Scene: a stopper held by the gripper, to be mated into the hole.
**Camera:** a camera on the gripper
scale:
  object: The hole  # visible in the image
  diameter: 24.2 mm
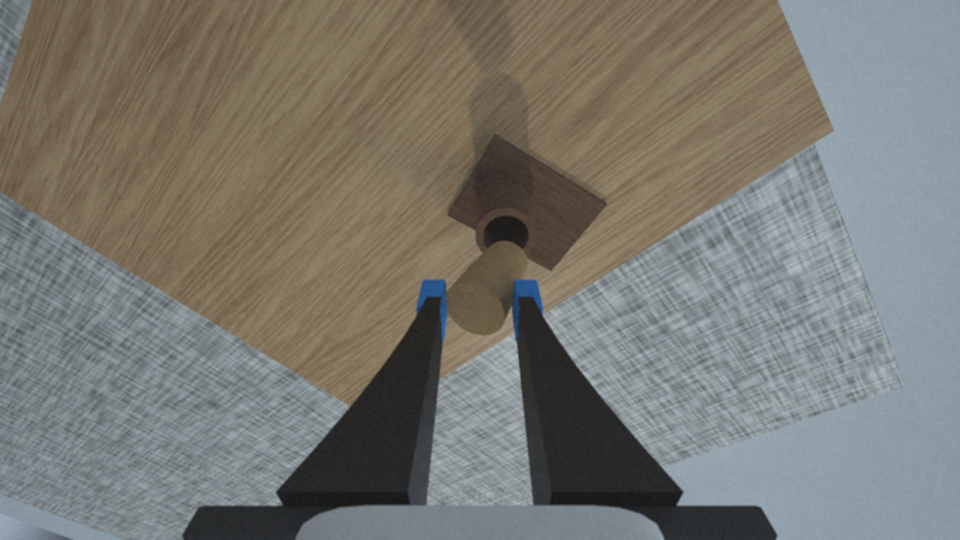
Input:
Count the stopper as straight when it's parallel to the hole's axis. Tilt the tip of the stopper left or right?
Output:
Left

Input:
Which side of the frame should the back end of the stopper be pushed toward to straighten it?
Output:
Right

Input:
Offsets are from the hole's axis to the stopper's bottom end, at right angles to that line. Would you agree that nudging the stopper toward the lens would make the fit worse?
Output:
Yes

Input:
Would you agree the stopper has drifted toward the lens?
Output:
Yes

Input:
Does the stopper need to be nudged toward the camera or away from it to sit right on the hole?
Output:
Away from it
